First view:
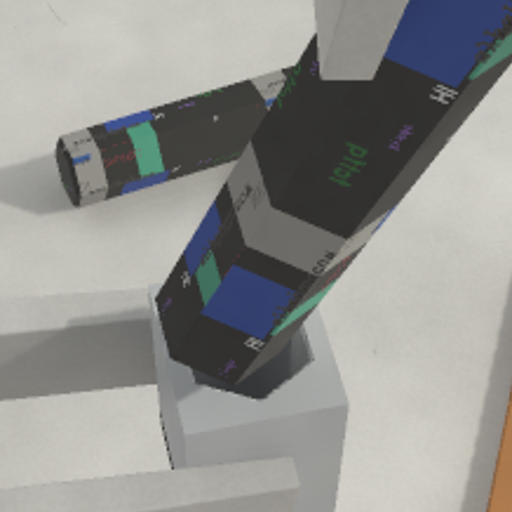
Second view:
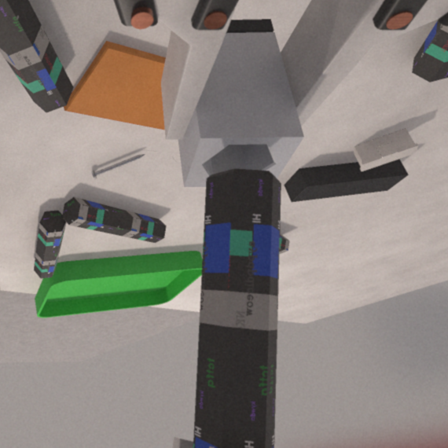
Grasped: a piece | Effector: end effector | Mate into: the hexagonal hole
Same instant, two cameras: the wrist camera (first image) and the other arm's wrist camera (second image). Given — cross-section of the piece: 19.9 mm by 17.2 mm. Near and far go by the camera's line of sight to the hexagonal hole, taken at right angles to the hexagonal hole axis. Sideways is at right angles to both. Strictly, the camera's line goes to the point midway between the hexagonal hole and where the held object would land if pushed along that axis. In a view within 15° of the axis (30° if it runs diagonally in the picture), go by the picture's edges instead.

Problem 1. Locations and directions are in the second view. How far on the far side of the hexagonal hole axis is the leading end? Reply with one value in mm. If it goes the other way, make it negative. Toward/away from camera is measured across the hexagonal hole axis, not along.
-5.1
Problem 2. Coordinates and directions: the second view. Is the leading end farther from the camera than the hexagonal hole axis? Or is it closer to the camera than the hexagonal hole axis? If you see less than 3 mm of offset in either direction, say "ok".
closer
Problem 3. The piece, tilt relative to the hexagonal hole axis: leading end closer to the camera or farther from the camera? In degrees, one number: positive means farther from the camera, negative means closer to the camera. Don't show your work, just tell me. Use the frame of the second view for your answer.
-17
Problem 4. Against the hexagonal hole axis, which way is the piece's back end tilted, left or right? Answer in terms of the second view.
left
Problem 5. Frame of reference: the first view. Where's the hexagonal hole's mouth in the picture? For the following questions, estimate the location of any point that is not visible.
(244,342)
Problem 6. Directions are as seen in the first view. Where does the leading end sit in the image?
(214,329)
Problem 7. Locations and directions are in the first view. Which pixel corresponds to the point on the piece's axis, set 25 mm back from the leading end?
(278,237)
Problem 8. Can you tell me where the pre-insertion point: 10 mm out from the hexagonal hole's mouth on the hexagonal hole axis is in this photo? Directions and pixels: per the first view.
(245,306)
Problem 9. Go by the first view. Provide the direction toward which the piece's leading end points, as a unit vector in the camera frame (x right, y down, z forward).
[-0.19, 0.49, 0.85]
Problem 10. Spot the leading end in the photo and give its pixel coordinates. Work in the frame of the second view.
(243,176)
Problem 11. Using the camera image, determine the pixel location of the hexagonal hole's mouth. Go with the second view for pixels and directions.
(239,164)
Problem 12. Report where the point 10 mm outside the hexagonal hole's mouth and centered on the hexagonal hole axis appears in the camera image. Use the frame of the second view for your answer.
(245,193)
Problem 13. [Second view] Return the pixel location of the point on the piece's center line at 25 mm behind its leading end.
(240,268)
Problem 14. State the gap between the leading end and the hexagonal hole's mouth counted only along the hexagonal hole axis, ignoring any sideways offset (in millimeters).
7.5
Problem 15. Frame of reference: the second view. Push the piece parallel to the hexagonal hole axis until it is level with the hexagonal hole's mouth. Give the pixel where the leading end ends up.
(239,154)
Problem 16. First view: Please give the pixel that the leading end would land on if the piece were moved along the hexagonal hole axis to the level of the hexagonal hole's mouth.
(214,355)
